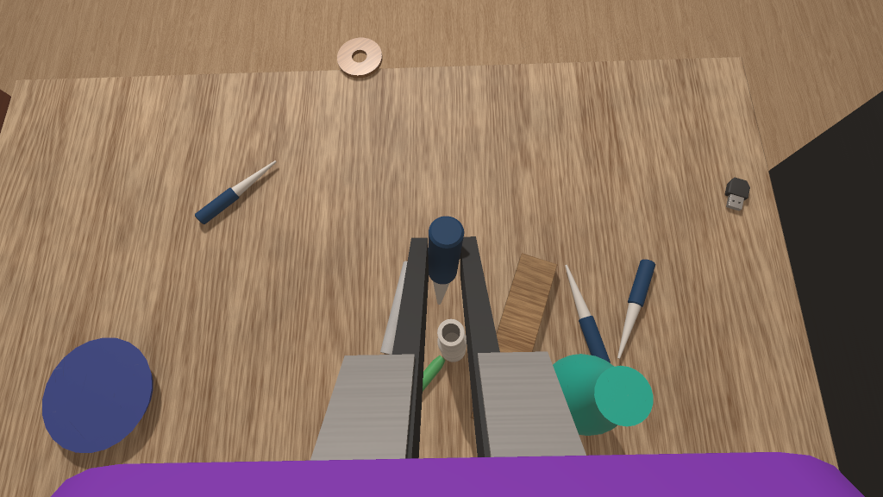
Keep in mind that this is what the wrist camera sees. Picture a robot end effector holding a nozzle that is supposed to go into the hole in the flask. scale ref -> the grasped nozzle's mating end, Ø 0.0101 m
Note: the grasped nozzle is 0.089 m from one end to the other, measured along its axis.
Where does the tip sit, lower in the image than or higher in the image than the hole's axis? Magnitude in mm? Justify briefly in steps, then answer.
Tip at (439, 302), hole at (451, 332)
Gap along the axis ≈ 34.9 mm
Pushed straight in, it lands at (441, 313)
Its miss has a component of 19.7 px toward the top of the picture
Scale that way ≈ 1.67 px/mm
Offset = 19.7 / 1.67 = 11.8 mm
Answer: 11.8 mm higher

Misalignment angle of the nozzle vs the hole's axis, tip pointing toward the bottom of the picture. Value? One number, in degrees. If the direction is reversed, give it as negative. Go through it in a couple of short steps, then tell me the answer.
Tip at (439, 302)
50 mm back along its center line: (442, 269)
If it were straight, that would be at (434, 282)
The difference has a component of 12.9 px toward the top of the picture
At about 2.25 px/mm, that's 12.9 / 2.25 = 5.7 mm
Its back end leans asin(5.7 / 50) = 7° that way, so its tip points toward the bottom of the picture
Answer: 7

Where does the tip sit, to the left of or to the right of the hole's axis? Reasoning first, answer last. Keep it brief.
Tip at (439, 302), hole at (451, 332)
Gap along the axis ≈ 34.9 mm
Pushed straight in, it lands at (441, 313)
Its miss has a component of 9.4 px to the left
Scale that way ≈ 1.66 px/mm
Offset = 9.4 / 1.66 = 5.7 mm
Answer: left
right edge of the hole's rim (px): (460, 332)
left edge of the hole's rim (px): (441, 332)
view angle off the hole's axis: 7°
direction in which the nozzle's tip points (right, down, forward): [-0.03, 0.40, 0.92]
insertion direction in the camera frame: [0.04, 0.29, 0.96]
